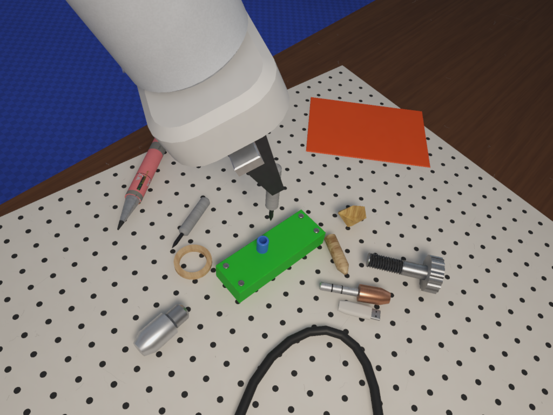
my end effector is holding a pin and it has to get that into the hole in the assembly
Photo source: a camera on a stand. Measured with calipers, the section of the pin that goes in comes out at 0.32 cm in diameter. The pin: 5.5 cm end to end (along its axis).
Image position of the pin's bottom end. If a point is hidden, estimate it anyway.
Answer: (270, 220)
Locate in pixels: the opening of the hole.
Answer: (262, 240)
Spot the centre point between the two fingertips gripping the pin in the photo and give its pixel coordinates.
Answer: (273, 181)
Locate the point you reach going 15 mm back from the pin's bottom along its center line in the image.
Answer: (271, 207)
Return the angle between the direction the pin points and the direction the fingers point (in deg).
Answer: 24 deg
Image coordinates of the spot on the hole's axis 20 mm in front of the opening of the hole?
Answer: (264, 224)
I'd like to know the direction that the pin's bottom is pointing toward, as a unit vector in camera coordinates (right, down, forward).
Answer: [-0.06, 0.64, 0.77]
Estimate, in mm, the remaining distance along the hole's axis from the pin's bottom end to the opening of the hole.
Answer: 23.0 mm
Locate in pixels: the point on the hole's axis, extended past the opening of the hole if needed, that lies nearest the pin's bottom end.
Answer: (264, 222)
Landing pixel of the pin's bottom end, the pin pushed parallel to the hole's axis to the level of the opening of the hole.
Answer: (268, 238)
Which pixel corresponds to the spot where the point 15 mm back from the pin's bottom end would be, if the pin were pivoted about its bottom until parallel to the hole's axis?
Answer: (272, 207)
